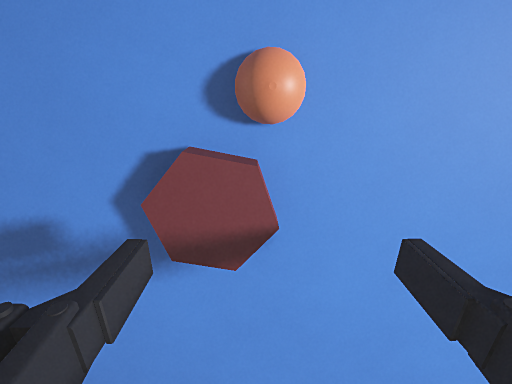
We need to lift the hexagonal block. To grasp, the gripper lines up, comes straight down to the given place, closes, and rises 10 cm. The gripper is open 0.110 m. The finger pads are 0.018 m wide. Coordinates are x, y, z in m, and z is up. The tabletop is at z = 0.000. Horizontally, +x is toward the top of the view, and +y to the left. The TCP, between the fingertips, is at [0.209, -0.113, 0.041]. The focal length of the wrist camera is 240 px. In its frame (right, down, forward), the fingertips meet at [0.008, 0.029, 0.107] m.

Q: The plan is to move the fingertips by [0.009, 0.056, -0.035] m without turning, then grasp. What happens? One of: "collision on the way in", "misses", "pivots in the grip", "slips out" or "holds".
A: collision on the way in

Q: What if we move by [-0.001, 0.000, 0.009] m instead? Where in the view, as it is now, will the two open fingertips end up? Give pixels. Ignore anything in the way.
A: [142, 271] and [408, 270]

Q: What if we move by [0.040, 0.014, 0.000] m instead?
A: [96, 169] and [381, 170]
